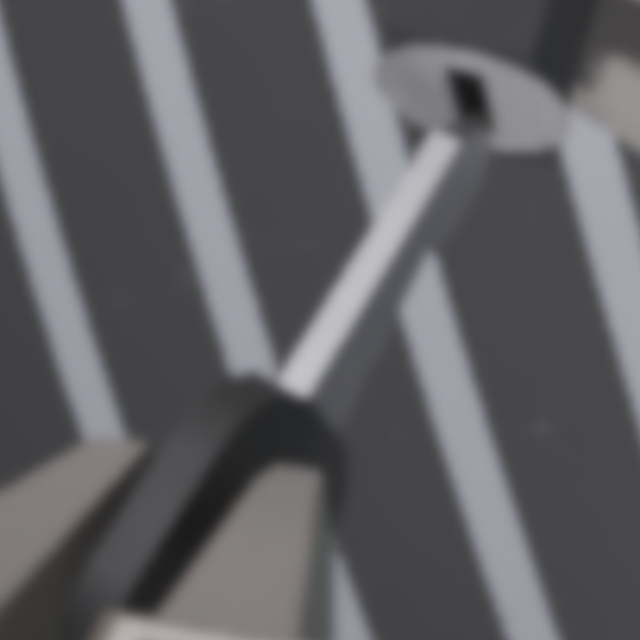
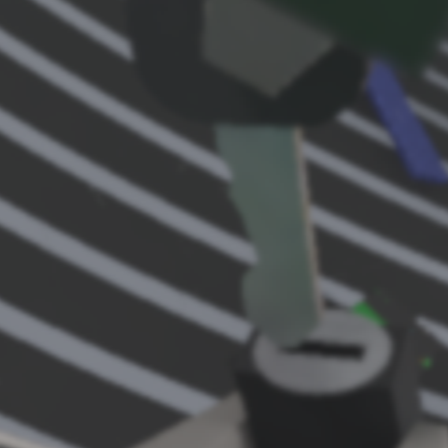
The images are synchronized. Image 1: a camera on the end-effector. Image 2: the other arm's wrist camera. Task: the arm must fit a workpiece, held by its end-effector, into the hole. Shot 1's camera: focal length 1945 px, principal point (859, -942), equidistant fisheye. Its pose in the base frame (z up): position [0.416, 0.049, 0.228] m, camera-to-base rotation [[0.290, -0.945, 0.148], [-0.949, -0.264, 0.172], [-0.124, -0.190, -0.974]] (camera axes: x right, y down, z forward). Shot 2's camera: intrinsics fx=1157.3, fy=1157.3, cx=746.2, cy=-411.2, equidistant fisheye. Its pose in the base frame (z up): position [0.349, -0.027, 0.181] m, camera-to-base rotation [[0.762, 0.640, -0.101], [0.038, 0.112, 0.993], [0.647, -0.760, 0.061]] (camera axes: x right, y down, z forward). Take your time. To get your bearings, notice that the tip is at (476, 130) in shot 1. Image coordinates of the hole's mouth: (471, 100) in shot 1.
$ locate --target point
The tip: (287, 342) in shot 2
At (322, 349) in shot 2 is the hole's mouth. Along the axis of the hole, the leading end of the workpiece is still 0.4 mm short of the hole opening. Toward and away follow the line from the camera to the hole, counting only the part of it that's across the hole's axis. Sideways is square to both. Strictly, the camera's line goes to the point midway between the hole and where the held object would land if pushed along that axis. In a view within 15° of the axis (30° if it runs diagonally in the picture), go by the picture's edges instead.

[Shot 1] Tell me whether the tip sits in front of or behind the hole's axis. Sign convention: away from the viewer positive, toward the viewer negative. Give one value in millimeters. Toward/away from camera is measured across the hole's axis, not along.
3.7
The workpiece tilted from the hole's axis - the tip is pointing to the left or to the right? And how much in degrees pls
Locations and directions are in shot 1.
12.7° right
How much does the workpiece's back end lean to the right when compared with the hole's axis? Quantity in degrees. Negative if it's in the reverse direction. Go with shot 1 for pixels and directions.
-12.7
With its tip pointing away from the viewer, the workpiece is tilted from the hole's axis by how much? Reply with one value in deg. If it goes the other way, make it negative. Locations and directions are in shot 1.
-5.9
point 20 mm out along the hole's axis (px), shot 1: (399, 342)
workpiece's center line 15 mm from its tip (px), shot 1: (378, 294)
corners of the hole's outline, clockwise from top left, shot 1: (443, 64), (483, 72), (498, 134), (460, 127)
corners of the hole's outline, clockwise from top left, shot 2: (283, 336), (367, 345), (362, 362), (276, 352)
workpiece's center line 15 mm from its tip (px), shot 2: (268, 216)
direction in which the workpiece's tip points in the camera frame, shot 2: [0.06, 0.98, -0.18]
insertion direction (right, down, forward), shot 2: [0.00, 1.00, 0.05]
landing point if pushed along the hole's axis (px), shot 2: (288, 345)
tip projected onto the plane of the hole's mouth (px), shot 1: (477, 125)
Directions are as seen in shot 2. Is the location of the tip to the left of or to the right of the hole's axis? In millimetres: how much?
3.5 mm left
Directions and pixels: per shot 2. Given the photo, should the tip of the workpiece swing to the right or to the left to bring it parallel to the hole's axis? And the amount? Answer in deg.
2.7° right
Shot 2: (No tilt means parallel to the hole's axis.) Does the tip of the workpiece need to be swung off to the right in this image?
Yes.
